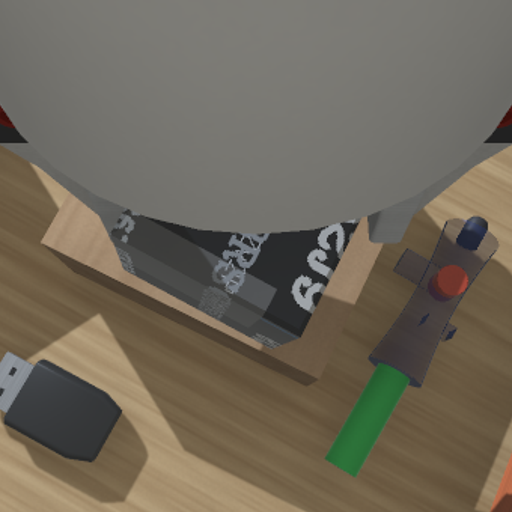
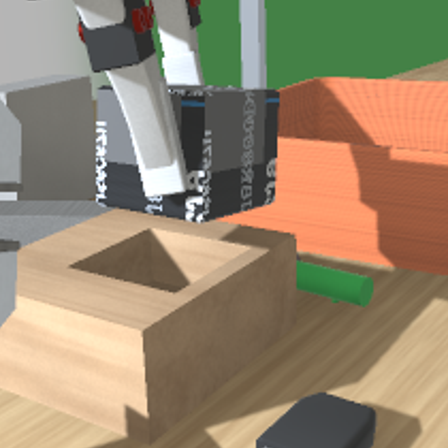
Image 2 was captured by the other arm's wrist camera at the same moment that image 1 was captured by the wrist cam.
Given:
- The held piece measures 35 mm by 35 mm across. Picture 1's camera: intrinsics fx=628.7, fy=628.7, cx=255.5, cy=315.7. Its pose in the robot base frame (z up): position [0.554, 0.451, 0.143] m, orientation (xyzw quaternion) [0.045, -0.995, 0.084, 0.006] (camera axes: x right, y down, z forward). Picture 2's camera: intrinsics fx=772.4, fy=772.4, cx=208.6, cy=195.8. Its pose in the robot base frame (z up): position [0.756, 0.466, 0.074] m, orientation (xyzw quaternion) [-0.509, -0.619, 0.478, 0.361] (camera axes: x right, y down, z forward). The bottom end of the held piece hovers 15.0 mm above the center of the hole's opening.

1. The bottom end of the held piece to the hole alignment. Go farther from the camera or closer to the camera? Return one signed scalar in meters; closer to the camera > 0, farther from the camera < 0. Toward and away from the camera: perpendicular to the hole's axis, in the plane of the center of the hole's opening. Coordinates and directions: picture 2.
-0.0006
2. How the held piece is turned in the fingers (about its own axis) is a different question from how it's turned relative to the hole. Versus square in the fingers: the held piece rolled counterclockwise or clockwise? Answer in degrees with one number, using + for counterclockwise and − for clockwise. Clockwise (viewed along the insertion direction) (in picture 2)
-28
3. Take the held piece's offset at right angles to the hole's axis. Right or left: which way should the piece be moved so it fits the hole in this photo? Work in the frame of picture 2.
left
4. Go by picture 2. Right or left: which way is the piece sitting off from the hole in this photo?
right
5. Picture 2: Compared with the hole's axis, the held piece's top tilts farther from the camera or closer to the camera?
Farther
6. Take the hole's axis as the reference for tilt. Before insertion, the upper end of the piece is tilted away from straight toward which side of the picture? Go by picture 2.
Right
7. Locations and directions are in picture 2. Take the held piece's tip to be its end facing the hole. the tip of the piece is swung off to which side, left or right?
left
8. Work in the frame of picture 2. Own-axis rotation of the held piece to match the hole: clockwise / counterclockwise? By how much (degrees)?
1 degree counterclockwise
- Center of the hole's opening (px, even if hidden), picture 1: [233, 224]
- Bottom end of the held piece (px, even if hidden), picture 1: [236, 239]
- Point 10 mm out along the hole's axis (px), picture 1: [232, 211]
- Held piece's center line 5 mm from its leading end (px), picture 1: [239, 233]
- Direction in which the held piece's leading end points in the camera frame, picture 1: [-0.13, 0.11, 0.98]
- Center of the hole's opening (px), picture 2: [161, 256]
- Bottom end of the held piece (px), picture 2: [187, 205]
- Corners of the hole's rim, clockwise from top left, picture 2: [66, 266], [150, 227], [252, 247], [175, 293]
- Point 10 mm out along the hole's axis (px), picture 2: [159, 223]
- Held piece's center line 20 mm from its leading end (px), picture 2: [189, 132]
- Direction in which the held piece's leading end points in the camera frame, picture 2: [-0.03, 0.98, 0.18]
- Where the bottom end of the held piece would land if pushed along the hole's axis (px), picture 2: [190, 255]
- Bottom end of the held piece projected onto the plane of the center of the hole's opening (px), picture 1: [237, 257]
